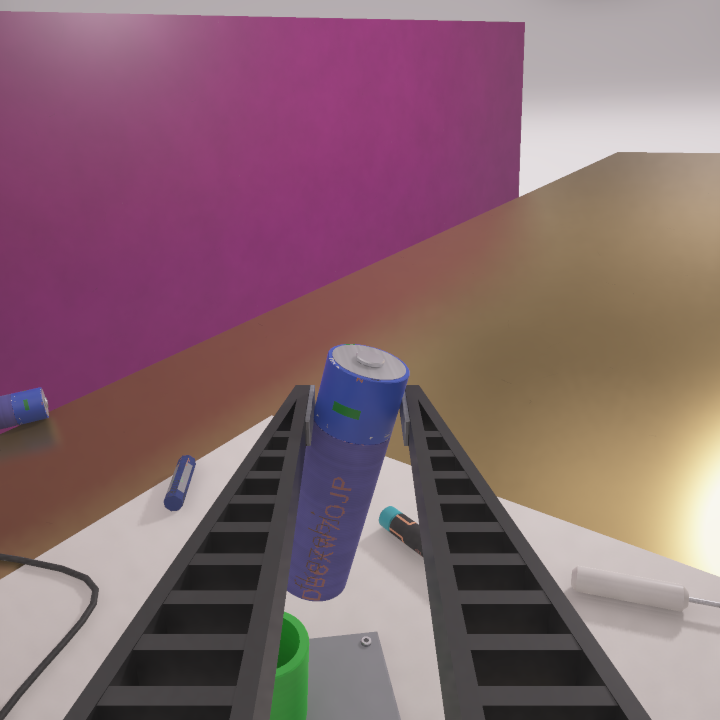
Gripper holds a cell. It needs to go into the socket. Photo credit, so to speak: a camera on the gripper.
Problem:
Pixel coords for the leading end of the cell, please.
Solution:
(311, 574)
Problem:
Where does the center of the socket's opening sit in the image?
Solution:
(264, 641)
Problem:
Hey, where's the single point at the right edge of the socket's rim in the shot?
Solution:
(299, 640)
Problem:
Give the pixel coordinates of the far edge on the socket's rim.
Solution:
(265, 614)
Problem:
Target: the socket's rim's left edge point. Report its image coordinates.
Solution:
(228, 642)
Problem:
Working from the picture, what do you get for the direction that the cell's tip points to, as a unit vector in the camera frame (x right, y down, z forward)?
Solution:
[-0.23, 0.89, 0.39]
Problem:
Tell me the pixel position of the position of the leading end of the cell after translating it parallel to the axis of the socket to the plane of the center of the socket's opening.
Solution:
(309, 643)
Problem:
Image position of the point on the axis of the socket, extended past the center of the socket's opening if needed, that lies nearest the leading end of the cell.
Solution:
(263, 572)
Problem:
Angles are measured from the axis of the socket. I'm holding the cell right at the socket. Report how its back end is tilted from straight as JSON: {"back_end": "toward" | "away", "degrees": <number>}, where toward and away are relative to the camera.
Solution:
{"back_end": "toward", "degrees": 2}
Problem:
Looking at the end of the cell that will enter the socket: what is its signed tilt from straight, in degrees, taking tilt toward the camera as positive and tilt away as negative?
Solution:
-2°
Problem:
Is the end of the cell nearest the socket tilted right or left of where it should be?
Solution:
left
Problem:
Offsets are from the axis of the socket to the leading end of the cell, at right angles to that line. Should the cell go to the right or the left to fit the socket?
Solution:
It should go to the left.
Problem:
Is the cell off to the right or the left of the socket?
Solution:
It's off to the right.
